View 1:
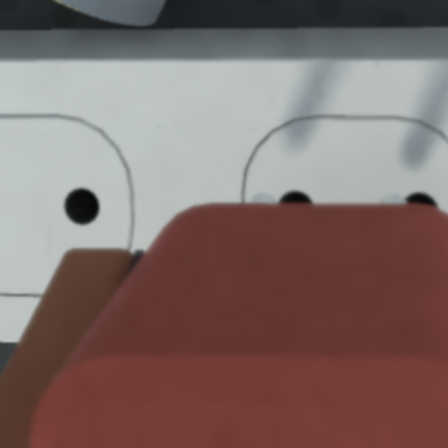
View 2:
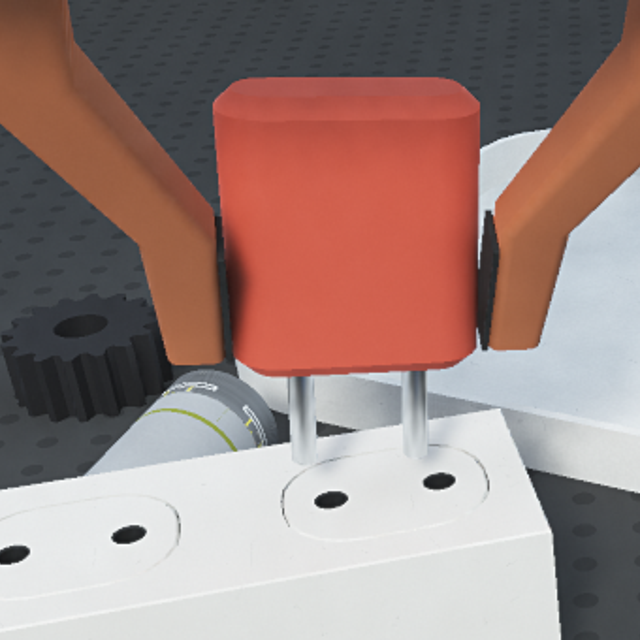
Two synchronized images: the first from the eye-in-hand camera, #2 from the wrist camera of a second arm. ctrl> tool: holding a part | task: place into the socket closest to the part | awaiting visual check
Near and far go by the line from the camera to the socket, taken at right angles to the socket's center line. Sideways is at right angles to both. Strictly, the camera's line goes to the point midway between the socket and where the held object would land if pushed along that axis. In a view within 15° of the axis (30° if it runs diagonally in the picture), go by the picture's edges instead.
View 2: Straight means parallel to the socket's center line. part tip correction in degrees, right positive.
6
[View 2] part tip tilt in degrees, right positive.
-6
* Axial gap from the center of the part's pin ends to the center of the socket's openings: 0.0060 m
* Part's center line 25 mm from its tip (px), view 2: (356, 326)
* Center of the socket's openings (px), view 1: (357, 210)
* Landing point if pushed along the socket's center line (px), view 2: (365, 486)
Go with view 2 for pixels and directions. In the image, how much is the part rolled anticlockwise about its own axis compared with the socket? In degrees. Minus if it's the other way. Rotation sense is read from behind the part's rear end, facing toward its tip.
-1
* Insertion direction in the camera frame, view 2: [0.04, 0.83, 0.56]
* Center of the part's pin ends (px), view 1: (328, 206)
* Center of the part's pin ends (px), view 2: (360, 457)
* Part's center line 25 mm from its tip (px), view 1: (310, 273)
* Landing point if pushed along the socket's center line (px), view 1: (335, 194)
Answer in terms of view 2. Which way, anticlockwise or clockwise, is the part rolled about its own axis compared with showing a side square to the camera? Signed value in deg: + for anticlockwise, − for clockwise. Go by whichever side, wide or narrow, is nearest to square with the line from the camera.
+5
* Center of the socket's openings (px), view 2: (385, 490)
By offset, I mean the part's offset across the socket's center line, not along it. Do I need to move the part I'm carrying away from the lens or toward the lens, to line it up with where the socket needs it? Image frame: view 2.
I need to move it toward the lens.
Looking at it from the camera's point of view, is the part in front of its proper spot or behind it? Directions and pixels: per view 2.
behind
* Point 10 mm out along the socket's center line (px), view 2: (377, 441)
